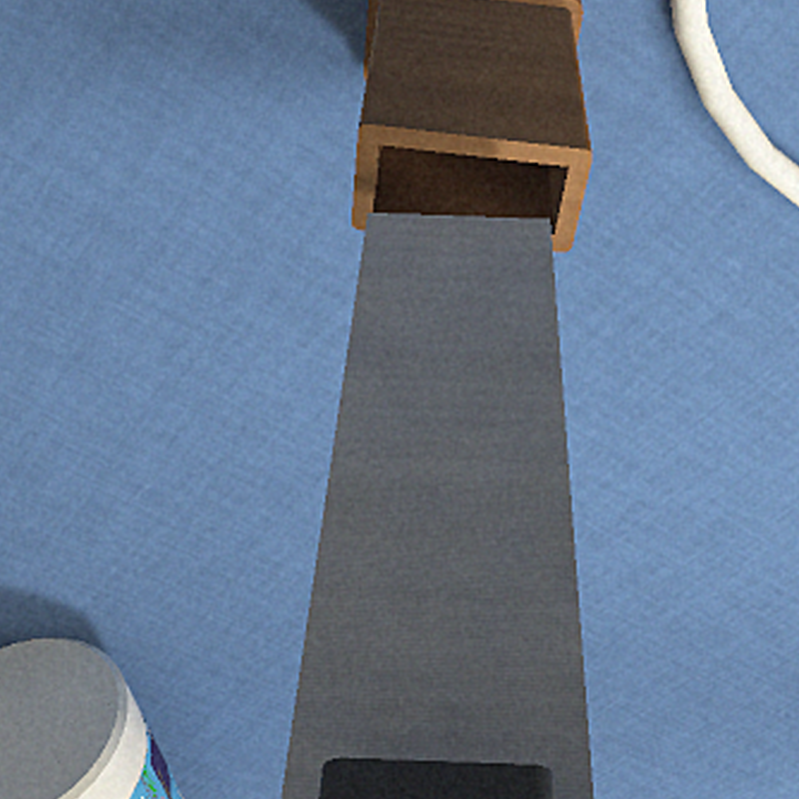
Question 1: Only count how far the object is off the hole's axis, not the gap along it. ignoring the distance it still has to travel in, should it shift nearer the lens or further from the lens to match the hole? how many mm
nearer the lens, 3 mm
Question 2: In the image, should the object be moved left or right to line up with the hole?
Right
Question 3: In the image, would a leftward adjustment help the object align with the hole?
No
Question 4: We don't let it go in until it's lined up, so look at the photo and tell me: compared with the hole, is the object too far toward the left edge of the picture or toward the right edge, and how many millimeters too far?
Toward the left edge, 1 mm
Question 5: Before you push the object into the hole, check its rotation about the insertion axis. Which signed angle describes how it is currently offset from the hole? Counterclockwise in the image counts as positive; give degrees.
+5°
